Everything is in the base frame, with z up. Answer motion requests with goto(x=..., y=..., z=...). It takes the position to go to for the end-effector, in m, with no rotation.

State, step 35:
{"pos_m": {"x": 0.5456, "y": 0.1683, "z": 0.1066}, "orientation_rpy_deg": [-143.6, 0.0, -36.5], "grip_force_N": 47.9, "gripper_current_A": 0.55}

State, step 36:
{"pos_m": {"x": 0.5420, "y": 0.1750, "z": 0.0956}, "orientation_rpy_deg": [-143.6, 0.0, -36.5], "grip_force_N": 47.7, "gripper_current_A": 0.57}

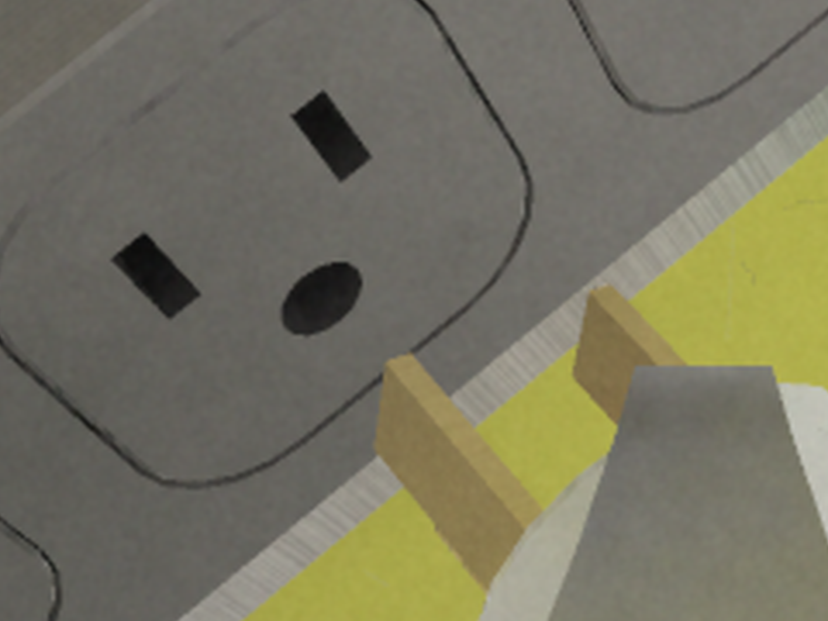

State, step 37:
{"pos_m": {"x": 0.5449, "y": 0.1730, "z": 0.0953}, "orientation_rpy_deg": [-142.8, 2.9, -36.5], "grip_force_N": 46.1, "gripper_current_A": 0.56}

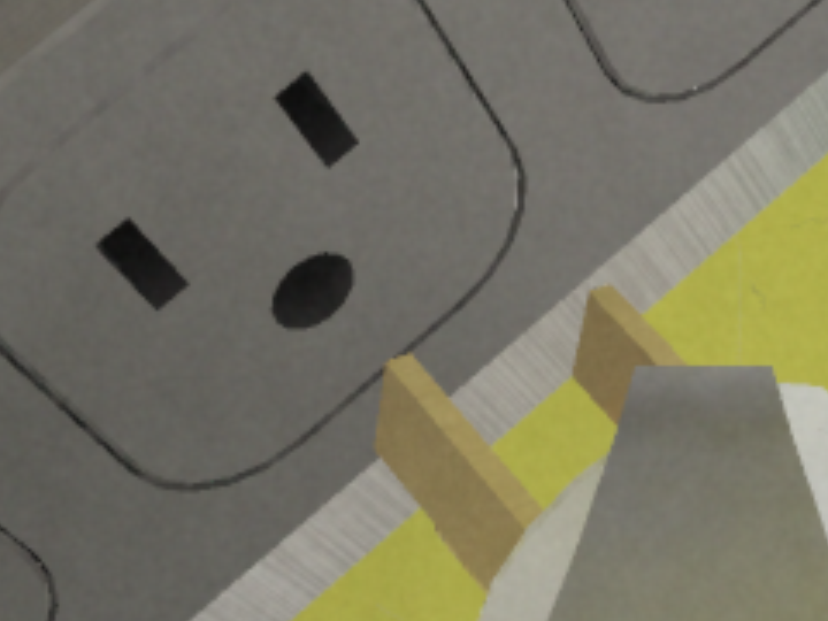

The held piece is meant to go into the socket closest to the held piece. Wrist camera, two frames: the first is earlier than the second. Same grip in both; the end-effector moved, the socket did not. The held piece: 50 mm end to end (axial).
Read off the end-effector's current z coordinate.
0.0953 m
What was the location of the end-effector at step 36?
{"x": 0.5420, "y": 0.1750, "z": 0.0956}
